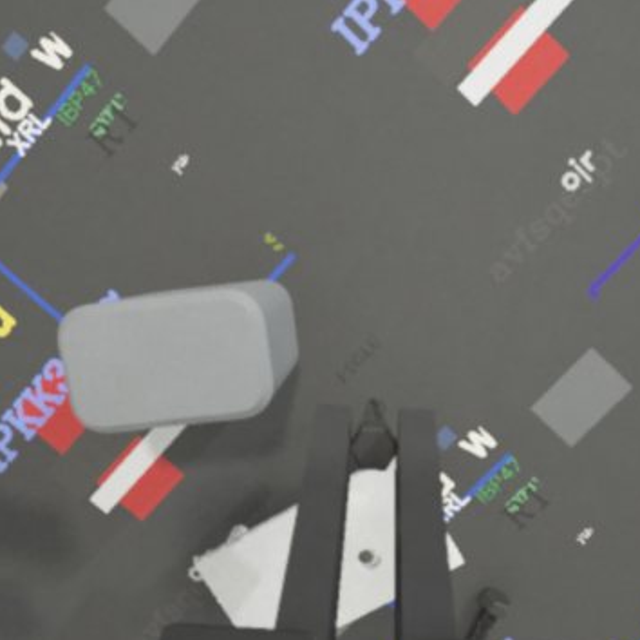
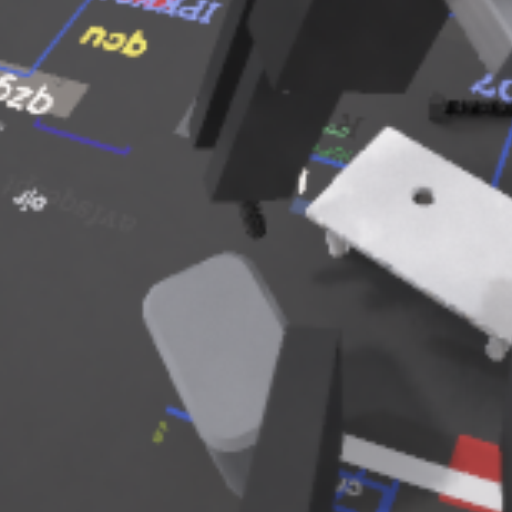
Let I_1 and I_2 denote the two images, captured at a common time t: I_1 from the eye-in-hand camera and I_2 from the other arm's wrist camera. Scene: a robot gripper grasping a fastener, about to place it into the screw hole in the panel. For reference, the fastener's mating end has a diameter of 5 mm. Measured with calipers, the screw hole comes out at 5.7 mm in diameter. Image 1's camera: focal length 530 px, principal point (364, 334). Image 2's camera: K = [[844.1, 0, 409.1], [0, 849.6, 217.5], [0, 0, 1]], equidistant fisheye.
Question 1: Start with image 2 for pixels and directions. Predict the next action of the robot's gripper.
Swing the fastener's back end 3° to the right, pivoting on its tip. Move the fastener 41.2 mm to the right and 12.8 mm away from the viewer. Then slide it straight in.
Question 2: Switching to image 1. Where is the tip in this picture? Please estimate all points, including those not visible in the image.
(375, 408)
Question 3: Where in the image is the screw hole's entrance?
(368, 560)
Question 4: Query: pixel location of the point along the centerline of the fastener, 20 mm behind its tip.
(374, 431)
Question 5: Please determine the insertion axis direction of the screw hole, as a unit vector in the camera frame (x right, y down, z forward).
[0.01, -0.15, 0.99]
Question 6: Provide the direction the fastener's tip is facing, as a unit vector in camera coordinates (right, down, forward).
[0.03, -0.09, 1.00]
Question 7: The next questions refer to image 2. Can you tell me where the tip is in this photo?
(257, 230)
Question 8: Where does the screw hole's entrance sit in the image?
(423, 195)
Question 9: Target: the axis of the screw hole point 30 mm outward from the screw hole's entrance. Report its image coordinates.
(430, 118)
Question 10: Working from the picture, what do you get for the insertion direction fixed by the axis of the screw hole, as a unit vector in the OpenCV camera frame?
[-0.04, 0.56, 0.83]
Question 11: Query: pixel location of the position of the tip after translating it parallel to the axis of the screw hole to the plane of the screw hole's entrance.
(260, 246)
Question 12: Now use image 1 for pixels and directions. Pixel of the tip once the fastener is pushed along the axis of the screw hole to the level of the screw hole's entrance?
(375, 399)
